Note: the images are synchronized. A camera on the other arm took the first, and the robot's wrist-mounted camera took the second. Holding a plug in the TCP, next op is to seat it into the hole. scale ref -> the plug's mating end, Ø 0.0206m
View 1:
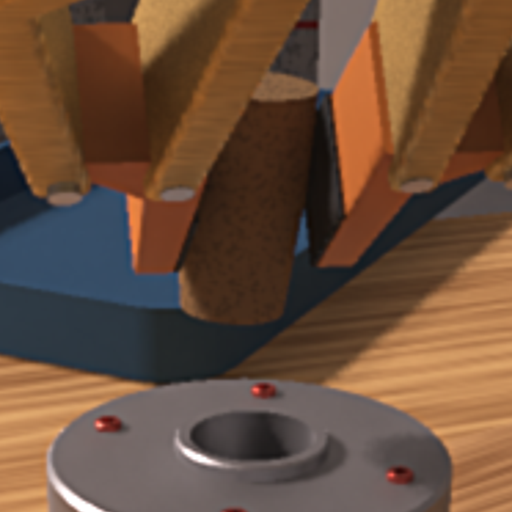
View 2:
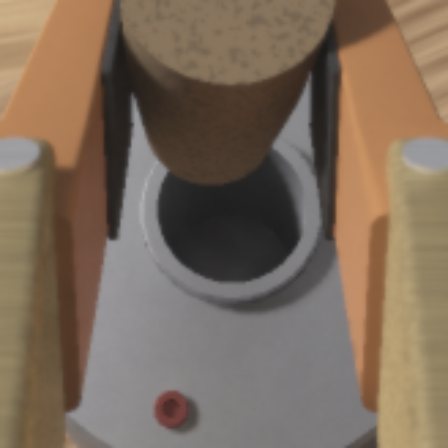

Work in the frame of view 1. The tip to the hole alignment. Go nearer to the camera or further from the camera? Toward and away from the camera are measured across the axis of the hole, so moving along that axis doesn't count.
Nearer
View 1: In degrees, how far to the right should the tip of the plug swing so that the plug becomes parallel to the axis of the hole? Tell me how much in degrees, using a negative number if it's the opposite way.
3
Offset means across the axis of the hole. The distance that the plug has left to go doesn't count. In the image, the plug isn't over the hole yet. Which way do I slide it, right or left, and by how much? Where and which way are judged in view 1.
Right, 3.7 mm
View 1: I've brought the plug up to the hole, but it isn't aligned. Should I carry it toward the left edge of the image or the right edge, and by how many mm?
The right edge, 3.7 mm
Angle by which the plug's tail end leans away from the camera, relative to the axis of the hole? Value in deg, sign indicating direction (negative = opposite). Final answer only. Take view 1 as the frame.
1
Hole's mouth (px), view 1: [252, 435]
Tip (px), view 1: [232, 307]
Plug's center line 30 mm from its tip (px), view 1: [245, 122]
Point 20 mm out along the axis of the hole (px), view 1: [254, 321]
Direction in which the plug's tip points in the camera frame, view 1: [-0.08, 0.90, 0.44]
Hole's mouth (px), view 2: [231, 207]
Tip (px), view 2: [210, 120]
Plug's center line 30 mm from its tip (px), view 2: [224, 11]
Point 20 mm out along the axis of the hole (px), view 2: [233, 155]
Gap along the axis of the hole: 21.0 mm
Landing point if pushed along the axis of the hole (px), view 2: [211, 177]
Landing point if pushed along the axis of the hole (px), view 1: [230, 426]
